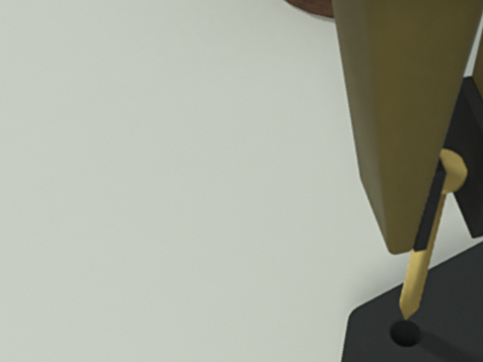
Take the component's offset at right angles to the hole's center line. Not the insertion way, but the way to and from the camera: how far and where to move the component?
1.0 mm closer to the camera

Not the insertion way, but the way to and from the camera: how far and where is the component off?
1.0 mm too far from the camera

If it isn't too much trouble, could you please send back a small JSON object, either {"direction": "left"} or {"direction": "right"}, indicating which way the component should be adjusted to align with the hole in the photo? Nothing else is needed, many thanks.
{"direction": "right"}

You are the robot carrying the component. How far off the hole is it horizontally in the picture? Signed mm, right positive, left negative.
-0.7 mm

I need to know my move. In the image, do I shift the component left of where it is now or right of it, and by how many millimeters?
Right of it, 0.7 mm
